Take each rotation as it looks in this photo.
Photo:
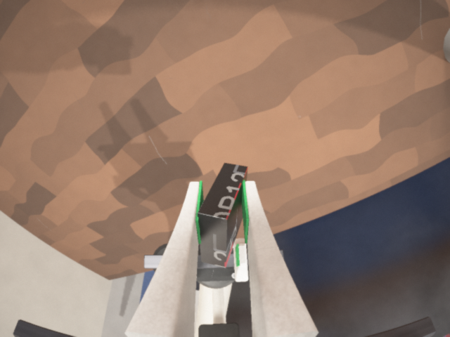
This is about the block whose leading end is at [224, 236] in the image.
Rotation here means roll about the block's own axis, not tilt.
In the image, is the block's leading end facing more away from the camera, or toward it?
away

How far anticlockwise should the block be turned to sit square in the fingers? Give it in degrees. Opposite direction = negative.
16
